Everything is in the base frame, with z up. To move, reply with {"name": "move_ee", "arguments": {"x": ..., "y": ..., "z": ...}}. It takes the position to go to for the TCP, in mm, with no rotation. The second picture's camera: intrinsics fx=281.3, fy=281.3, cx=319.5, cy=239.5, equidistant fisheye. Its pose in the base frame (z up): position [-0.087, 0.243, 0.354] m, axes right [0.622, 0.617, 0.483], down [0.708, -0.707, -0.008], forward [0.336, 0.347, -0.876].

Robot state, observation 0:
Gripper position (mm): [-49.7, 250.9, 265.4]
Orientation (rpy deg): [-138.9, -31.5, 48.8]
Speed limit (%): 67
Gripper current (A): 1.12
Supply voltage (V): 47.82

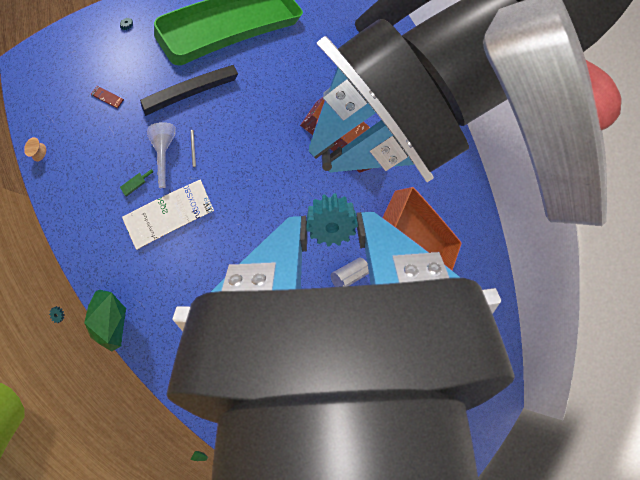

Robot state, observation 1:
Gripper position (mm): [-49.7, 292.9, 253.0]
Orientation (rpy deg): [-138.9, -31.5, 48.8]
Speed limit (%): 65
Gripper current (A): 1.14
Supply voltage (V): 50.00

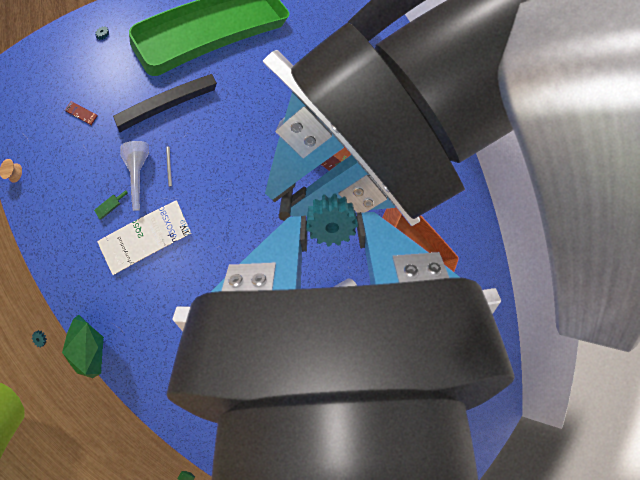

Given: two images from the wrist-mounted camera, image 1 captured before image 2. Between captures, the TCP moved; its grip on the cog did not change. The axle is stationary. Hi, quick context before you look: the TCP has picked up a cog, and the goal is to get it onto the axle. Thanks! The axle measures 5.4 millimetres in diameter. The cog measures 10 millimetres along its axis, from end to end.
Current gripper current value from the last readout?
1.14 A
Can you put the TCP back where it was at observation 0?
{"name": "move_ee", "arguments": {"x": -49.7, "y": 250.9, "z": 265.4}}
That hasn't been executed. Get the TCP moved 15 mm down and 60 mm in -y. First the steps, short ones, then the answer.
Now at [-49.7, 292.9, 253.0]
Move by [0.0, -60.0, -15.0]
x: -49.7 + 0.0 = -49.7
y: 292.9 - 60.0 = 232.9
z: 253.0 - 15.0 = 238.0
Final answer: {"name": "move_ee", "arguments": {"x": -49.7, "y": 232.9, "z": 238.0}}
